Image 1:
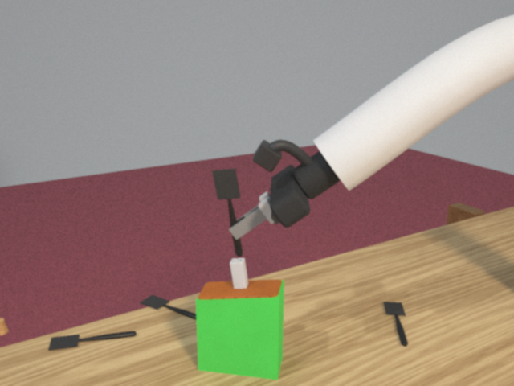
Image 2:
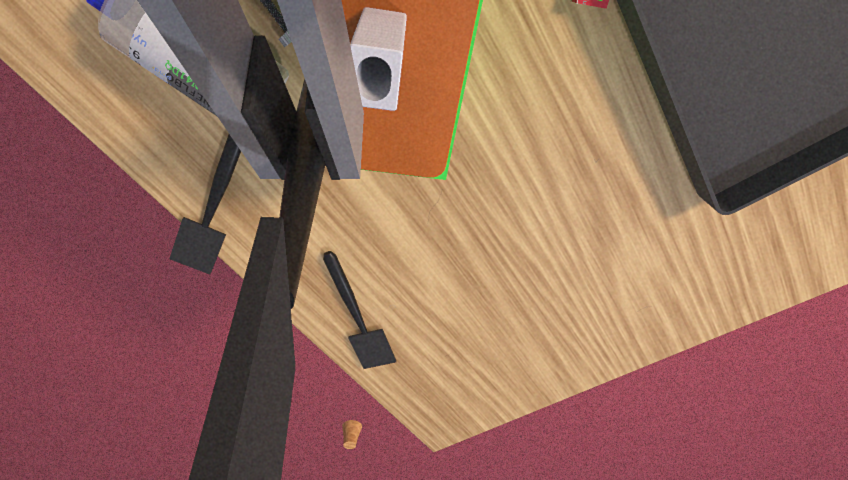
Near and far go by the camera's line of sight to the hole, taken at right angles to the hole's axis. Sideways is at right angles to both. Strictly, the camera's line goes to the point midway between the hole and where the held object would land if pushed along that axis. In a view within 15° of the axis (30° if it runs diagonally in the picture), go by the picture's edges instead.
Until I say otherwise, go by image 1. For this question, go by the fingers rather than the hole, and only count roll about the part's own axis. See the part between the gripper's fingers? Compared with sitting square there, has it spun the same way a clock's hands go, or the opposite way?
It has spun the same way as a clock's hands, by 8°.
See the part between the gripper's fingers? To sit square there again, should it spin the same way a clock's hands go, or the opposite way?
It should spin the opposite way to a clock's hands, by 8°.
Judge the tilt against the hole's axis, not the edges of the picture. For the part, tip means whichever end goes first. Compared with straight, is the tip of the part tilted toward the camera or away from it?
The tip is tilted 5° away from the camera.
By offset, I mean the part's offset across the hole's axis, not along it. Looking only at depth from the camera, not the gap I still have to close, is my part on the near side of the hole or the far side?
It's on the far side.
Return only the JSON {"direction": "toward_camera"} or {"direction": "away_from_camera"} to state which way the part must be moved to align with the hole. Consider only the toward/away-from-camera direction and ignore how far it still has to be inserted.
{"direction": "toward_camera"}
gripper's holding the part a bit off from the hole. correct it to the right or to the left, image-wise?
to the left
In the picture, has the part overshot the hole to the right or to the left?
It has overshot to the right.
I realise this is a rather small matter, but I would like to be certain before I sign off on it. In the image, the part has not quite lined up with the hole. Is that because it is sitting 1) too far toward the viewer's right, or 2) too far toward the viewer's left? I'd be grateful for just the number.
1
